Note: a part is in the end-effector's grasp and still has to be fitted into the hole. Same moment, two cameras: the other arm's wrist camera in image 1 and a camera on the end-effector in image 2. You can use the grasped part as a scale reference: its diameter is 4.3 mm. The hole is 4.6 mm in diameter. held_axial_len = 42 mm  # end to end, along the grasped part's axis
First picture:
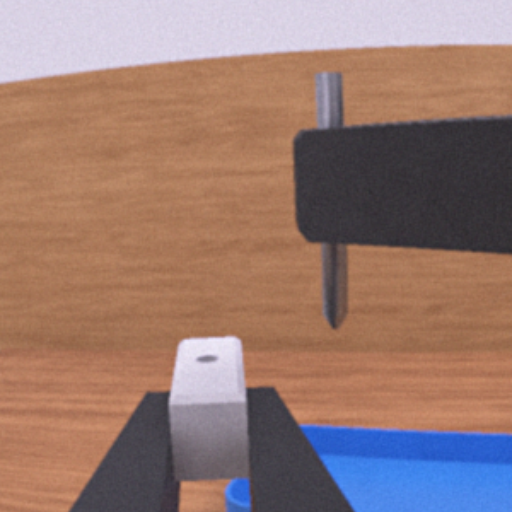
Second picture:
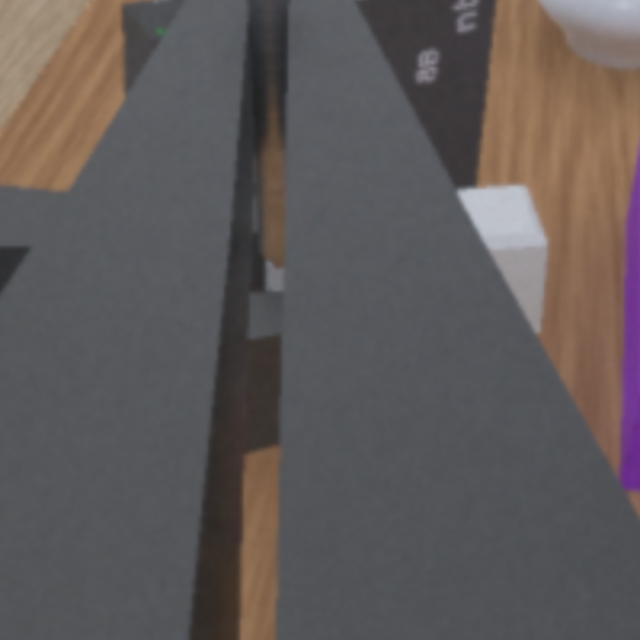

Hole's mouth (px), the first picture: [207, 358]
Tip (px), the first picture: [335, 328]
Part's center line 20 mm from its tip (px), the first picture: [333, 208]
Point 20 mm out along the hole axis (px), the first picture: [201, 257]
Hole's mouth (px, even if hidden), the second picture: [421, 215]
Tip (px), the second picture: [279, 265]
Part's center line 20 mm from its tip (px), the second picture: [273, 112]
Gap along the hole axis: 10.5 mm
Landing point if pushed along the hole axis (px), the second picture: [282, 337]
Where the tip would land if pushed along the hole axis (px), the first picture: [335, 387]
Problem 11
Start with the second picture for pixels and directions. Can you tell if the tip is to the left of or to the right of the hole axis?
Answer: Left
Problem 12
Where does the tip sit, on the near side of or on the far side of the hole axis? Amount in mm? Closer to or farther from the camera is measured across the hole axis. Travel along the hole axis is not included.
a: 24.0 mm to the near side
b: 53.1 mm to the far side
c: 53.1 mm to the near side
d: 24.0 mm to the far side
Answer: a
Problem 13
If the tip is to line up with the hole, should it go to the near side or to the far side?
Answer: Far side
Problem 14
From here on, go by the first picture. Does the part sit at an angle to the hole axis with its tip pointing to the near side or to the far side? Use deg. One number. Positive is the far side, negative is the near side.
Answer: 0
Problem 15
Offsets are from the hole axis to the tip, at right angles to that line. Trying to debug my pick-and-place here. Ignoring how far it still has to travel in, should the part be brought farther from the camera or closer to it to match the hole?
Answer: Farther
